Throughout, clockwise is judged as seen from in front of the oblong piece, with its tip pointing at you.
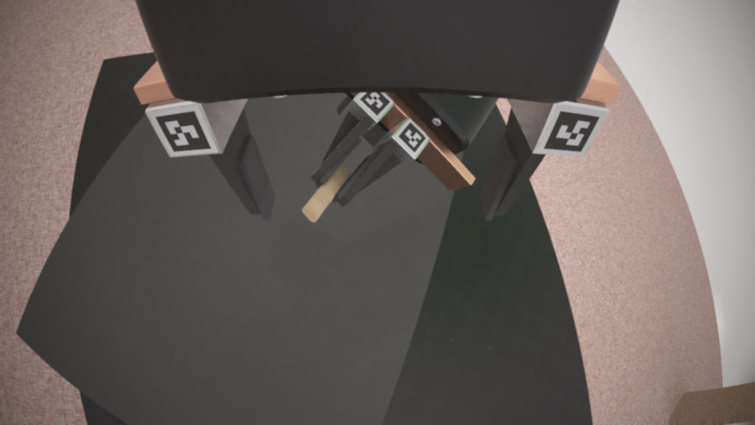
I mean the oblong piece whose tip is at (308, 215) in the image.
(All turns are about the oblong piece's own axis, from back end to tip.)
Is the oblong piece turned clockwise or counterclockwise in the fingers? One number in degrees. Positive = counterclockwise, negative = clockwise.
-10

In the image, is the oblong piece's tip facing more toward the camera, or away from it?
Toward
